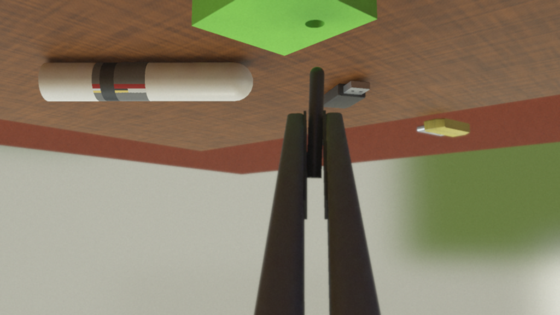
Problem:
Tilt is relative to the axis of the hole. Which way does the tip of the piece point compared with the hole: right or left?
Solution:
Right
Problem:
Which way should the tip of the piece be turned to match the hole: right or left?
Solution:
Left
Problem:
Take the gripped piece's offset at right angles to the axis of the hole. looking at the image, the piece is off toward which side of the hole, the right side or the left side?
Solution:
the right side
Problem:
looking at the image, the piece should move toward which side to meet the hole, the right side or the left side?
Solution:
the left side
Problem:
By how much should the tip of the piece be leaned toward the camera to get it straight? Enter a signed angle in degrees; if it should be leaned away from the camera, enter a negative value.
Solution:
-3°
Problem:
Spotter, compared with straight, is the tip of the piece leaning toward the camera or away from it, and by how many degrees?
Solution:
Toward the camera, 3°
